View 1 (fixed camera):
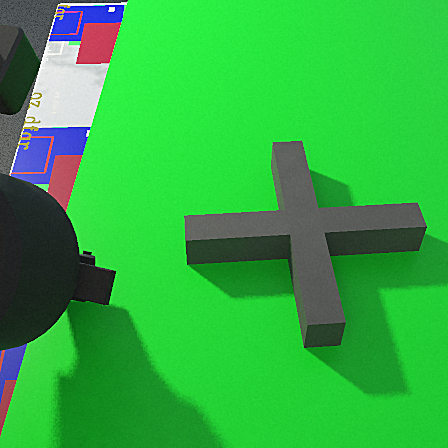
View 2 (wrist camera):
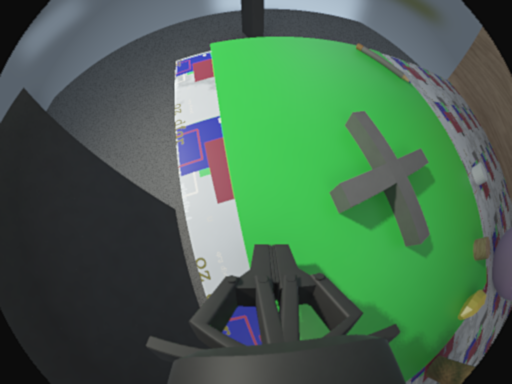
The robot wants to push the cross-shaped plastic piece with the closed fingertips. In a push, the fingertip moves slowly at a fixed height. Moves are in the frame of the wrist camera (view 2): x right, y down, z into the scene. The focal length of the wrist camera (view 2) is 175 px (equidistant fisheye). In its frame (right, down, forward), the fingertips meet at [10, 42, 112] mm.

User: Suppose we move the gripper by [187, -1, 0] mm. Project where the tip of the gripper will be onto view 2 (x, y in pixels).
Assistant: [437, 229]

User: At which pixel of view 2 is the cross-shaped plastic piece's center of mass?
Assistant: [390, 174]

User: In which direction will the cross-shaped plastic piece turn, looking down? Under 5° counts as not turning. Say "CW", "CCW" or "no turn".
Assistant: CCW

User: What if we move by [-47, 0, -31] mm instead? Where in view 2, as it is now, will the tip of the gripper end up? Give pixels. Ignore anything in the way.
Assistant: [186, 271]
